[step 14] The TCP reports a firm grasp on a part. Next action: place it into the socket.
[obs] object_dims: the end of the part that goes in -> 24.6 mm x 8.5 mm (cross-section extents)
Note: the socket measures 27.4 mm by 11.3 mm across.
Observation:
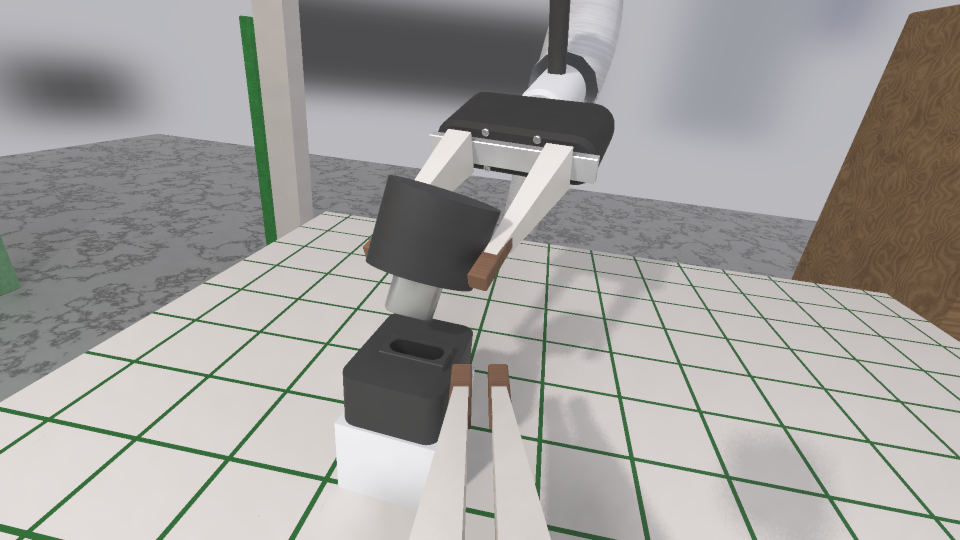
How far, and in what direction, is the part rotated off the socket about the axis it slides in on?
19.5 degrees counterclockwise

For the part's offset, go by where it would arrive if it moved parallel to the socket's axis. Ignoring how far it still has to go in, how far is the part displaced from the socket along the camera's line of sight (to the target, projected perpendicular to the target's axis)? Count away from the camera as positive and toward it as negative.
+5.4 mm

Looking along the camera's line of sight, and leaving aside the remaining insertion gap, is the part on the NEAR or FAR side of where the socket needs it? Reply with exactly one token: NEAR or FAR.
FAR

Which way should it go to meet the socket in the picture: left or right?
Right

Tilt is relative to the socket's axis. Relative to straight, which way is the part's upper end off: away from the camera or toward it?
Its upper end is off away from the camera.

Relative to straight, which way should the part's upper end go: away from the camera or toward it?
Its upper end should go toward the camera.

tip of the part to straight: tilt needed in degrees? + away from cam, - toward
+3.2°

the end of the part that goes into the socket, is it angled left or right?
left

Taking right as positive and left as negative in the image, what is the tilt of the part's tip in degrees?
-14.1°

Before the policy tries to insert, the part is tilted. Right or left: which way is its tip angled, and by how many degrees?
Left, 14.1 degrees

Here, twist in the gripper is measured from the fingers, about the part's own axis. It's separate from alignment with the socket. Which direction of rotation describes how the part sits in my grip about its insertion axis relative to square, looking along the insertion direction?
Counterclockwise
